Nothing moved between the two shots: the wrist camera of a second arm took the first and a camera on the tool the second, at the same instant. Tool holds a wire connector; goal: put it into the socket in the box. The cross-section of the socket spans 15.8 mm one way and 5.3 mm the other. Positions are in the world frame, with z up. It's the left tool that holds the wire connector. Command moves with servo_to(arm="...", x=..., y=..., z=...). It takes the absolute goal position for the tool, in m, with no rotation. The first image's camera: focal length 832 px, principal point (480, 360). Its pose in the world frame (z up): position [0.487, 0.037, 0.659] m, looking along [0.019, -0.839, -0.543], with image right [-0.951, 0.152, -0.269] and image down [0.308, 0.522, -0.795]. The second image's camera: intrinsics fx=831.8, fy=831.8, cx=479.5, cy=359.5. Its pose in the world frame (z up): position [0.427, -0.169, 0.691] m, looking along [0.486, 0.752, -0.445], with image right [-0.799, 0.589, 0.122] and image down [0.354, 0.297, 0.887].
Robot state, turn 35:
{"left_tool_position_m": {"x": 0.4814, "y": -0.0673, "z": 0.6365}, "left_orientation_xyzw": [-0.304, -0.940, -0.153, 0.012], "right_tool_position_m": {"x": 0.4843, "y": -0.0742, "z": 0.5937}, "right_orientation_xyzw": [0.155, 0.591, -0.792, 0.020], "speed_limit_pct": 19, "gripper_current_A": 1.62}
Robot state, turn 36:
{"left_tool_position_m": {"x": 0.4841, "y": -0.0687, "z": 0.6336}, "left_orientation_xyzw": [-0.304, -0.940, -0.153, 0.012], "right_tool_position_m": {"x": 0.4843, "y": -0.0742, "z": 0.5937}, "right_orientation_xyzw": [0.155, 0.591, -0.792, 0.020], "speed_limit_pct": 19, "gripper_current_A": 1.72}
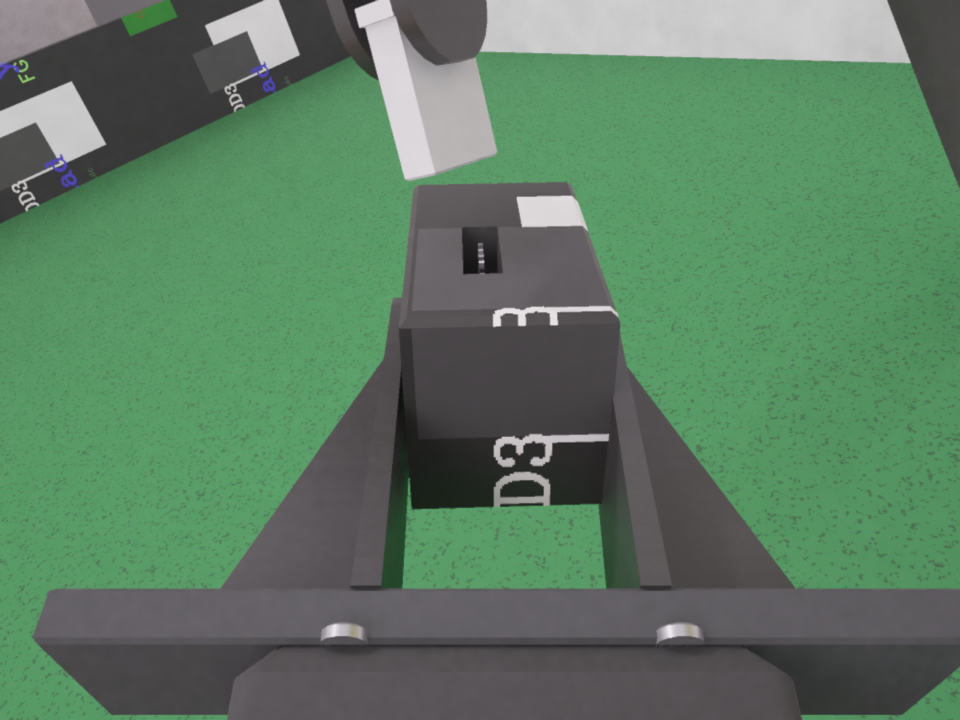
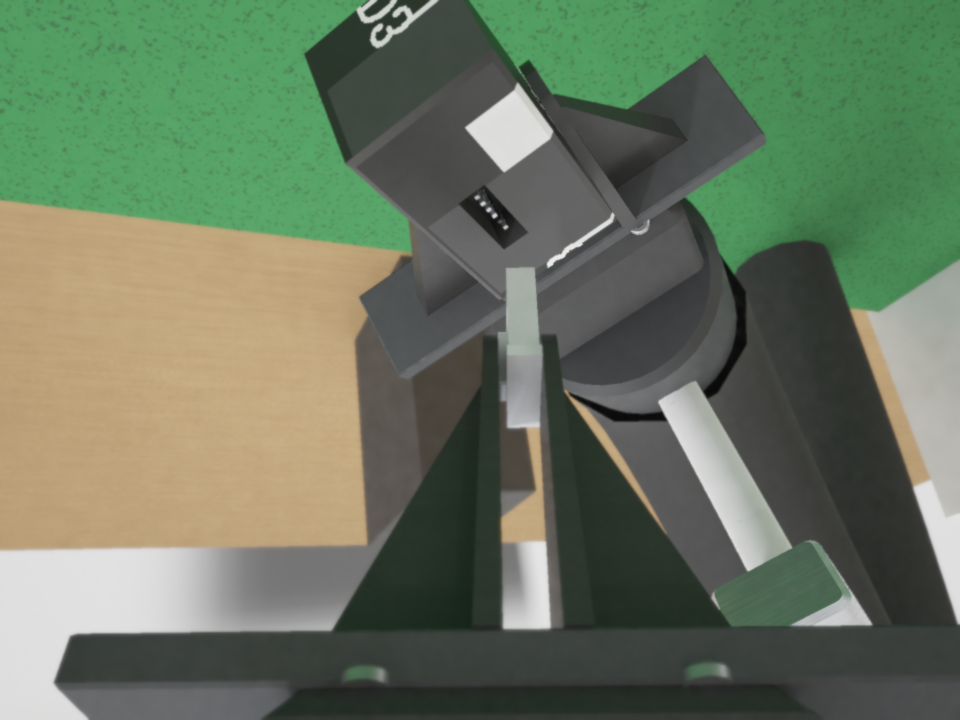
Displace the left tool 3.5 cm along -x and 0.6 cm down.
servo_to(arm="left", x=0.4491, y=-0.0687, z=0.6276)
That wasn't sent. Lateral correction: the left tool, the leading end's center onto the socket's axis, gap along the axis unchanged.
servo_to(arm="left", x=0.4801, y=-0.0733, z=0.6325)
